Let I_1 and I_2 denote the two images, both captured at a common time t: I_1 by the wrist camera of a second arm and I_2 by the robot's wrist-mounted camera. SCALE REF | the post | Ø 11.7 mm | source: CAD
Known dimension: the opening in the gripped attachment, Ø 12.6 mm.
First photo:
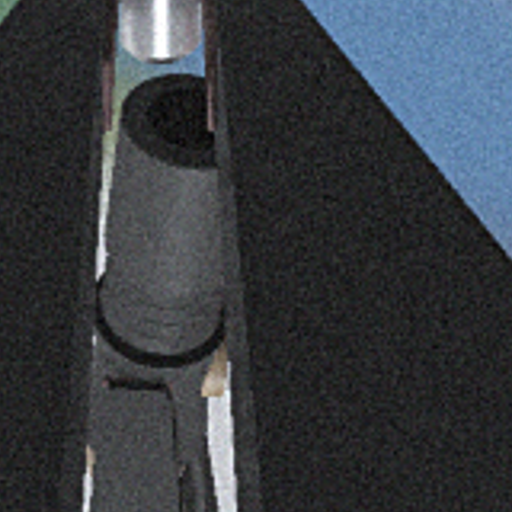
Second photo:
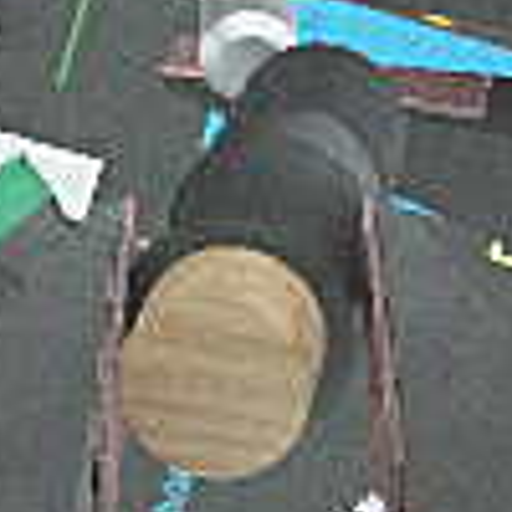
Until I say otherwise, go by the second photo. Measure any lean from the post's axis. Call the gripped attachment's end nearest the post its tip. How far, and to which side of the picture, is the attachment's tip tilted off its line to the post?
9° to the right
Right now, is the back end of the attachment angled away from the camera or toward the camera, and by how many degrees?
Toward the camera, 9 degrees
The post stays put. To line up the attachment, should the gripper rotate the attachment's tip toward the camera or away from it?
Rotate the tip 9° toward the camera.
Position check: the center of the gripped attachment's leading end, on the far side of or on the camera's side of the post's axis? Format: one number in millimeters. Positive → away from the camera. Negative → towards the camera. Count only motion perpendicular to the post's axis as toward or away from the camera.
5
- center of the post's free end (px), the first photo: (160, 52)
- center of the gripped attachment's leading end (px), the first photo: (191, 117)
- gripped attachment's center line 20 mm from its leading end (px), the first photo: (172, 228)
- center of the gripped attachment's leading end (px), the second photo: (321, 123)
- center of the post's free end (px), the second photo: (249, 64)
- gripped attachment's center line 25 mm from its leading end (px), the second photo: (289, 200)
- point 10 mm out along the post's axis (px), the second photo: (249, 102)
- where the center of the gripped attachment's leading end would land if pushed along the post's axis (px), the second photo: (319, 102)
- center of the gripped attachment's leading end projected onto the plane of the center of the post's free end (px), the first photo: (191, 80)
